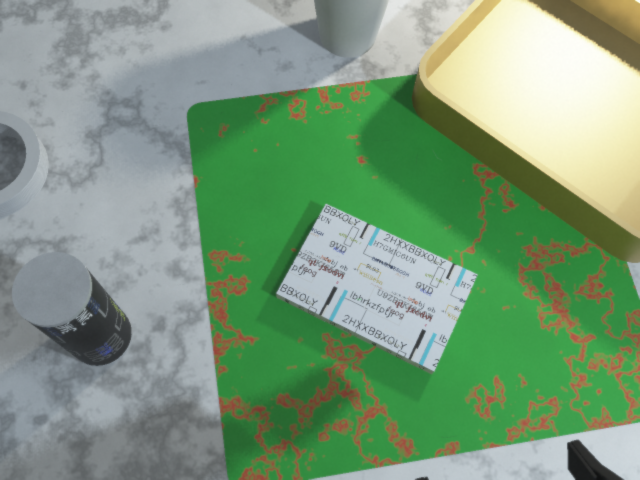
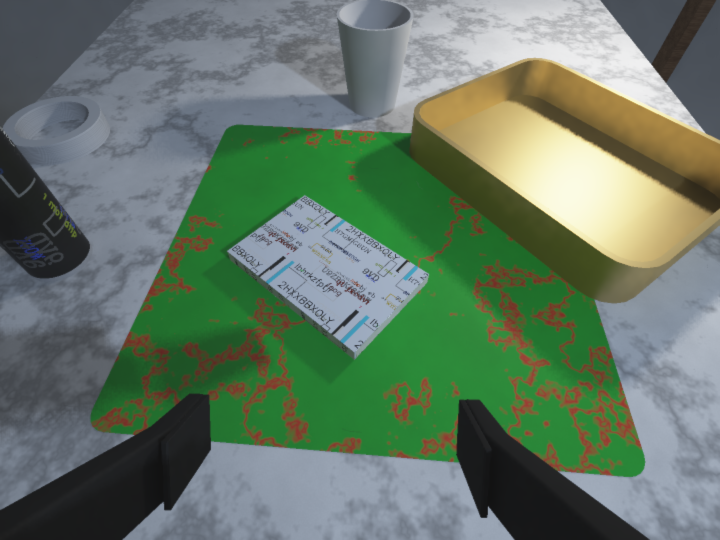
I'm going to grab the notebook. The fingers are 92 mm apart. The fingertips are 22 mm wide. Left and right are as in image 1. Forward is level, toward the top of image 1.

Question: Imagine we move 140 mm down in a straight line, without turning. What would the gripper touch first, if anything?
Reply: The table
